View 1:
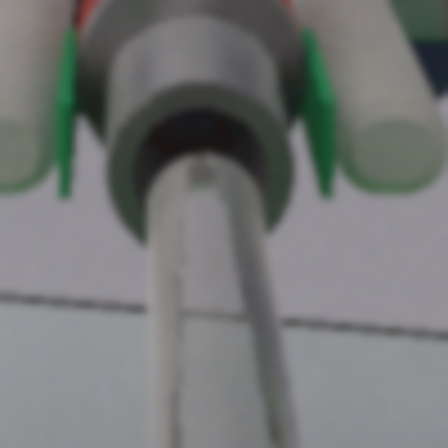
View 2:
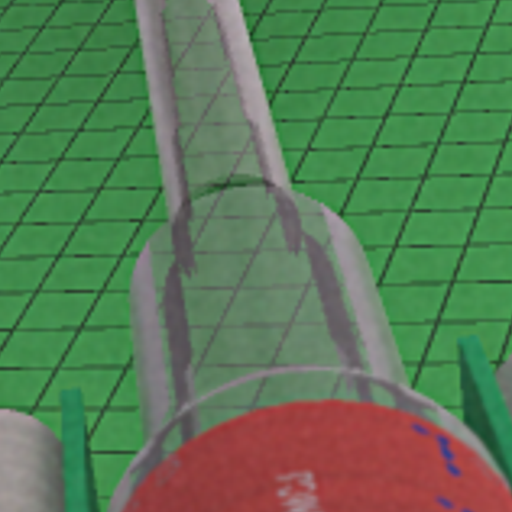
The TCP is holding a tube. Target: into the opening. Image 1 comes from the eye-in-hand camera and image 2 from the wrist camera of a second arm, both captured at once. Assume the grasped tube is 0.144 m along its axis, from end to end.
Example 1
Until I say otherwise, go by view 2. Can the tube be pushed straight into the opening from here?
Yes. It's lined up and straight, so slide it straight in.

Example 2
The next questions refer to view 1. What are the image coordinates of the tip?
(204, 210)

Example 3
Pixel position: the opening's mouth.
(200, 174)

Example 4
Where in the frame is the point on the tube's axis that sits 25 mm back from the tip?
(211, 292)

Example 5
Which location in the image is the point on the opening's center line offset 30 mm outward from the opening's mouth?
(209, 265)

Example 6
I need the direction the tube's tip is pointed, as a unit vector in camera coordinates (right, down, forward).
[0.00, -0.34, 0.94]

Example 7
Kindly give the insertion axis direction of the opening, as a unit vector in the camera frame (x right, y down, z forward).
[0.00, -0.34, 0.94]

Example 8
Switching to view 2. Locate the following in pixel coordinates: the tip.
(236, 235)

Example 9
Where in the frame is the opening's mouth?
(250, 298)

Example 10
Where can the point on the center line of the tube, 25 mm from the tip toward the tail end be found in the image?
(214, 130)

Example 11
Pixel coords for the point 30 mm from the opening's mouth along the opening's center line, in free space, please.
(220, 161)

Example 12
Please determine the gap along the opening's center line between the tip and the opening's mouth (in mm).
12.8

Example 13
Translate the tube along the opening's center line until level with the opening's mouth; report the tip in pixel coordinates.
(250, 298)

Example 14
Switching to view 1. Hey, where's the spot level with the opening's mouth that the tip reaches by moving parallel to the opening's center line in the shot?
(200, 174)

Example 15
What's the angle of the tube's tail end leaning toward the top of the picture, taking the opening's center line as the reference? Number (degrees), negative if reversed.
0
